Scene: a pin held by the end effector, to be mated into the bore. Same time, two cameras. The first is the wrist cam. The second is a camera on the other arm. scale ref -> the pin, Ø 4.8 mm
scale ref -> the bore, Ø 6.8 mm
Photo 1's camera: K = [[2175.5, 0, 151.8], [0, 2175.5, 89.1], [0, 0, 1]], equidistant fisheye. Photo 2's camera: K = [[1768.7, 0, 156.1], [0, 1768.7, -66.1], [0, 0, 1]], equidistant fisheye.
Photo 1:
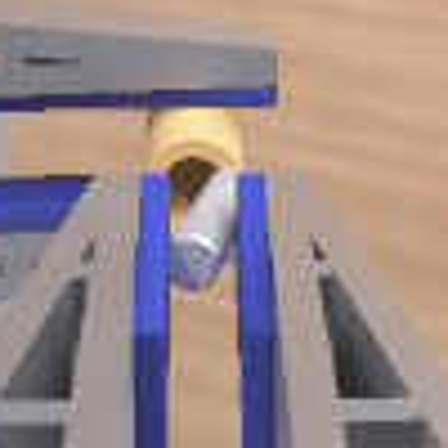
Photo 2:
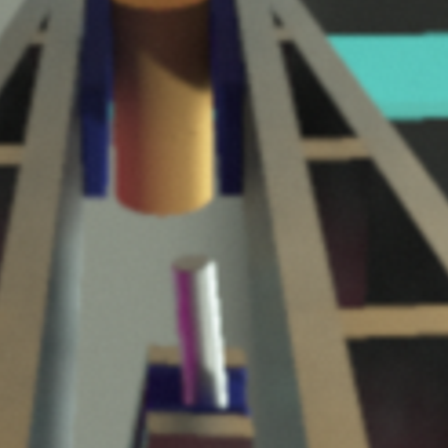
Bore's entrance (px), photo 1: [192, 189]
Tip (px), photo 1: [232, 190]
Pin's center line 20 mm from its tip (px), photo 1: [206, 235]
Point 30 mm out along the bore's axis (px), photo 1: [192, 283]
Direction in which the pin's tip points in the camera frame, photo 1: [0.15, -0.16, 0.98]
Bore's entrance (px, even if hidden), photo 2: [163, 193]
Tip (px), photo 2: [191, 261]
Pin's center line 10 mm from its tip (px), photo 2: [199, 340]
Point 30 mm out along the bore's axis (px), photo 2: [167, 417]
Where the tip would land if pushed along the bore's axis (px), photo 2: [190, 177]
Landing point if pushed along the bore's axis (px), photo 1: [230, 159]
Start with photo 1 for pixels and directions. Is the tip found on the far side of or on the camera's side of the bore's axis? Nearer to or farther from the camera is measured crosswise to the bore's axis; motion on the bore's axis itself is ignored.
Camera's side
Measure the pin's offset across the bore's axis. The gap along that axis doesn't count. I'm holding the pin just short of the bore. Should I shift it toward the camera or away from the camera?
I should shift it away from the camera.
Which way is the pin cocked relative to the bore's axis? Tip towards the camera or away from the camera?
Away
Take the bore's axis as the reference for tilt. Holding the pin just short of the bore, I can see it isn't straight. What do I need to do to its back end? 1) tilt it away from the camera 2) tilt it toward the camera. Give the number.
1
